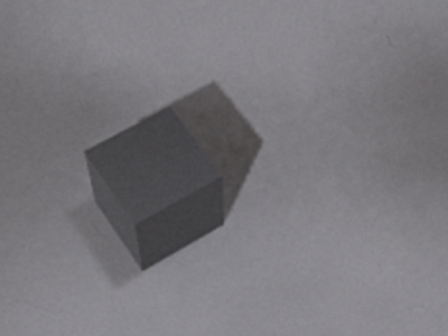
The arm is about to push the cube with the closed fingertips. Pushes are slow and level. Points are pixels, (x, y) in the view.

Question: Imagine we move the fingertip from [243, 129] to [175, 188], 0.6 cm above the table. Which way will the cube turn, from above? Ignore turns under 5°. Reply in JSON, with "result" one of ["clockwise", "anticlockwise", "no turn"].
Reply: {"result": "no turn"}
